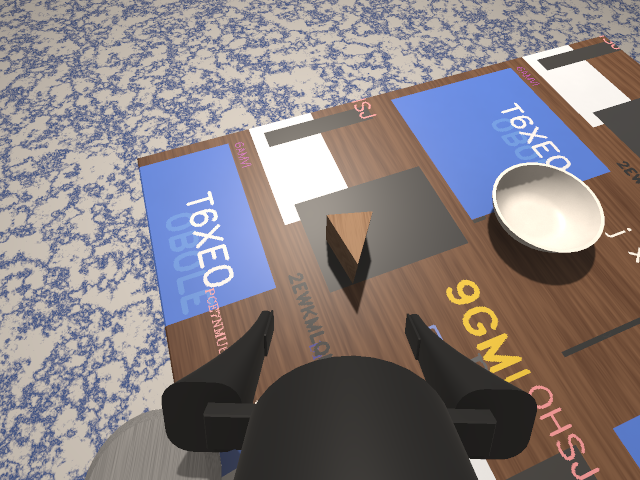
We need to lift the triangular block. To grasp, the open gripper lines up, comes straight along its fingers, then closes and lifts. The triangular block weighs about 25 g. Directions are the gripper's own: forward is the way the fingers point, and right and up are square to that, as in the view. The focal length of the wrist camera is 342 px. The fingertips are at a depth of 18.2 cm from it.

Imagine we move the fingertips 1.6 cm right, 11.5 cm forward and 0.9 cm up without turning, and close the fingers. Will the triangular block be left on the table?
No.

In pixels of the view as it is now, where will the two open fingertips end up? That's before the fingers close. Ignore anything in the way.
(312, 239) and (394, 241)

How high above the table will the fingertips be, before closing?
3.5 cm

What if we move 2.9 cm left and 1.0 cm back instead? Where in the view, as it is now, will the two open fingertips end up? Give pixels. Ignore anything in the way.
(214, 328) and (353, 331)

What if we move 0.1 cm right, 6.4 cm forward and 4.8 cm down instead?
(288, 331) and (382, 333)
